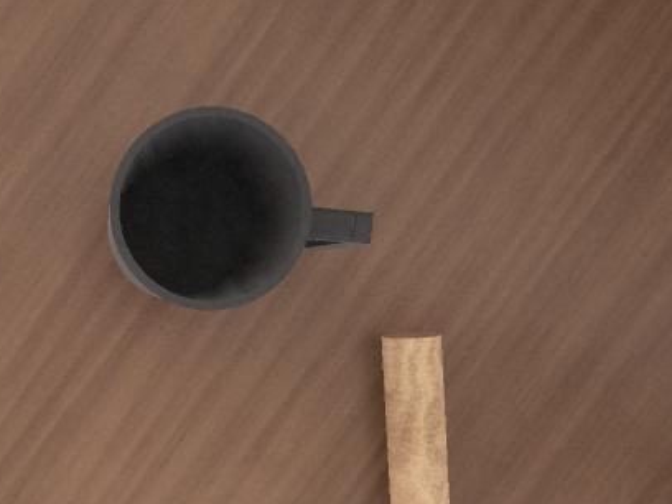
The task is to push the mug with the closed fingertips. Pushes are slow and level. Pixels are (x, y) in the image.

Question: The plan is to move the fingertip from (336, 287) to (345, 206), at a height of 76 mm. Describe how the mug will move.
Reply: It slides, and turns counterclockwise by about 20° (seen from above).
